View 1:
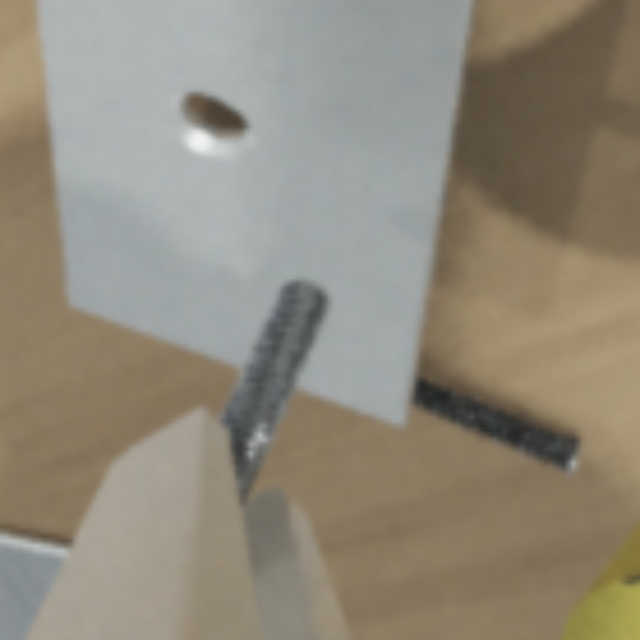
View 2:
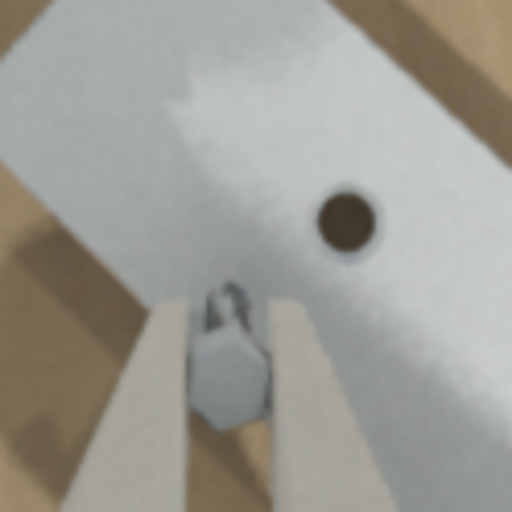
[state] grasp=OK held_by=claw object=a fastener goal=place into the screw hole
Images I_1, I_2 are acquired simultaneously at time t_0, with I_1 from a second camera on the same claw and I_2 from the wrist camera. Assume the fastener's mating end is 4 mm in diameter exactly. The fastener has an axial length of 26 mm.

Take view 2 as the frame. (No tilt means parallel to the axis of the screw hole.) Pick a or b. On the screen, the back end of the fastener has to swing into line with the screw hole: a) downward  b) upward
b
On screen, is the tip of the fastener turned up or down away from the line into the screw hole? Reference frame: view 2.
up
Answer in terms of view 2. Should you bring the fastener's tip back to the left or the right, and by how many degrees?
The right, 3°
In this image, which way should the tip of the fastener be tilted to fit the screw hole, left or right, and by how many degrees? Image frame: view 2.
Right, 3 degrees
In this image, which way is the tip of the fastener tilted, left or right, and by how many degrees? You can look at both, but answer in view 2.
Left, 3 degrees
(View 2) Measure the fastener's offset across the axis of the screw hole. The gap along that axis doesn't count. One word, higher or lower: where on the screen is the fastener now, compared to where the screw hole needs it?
lower
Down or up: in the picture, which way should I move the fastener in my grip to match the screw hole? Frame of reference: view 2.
up
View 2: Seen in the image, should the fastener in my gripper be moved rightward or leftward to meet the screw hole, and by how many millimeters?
Rightward, 10.4 mm
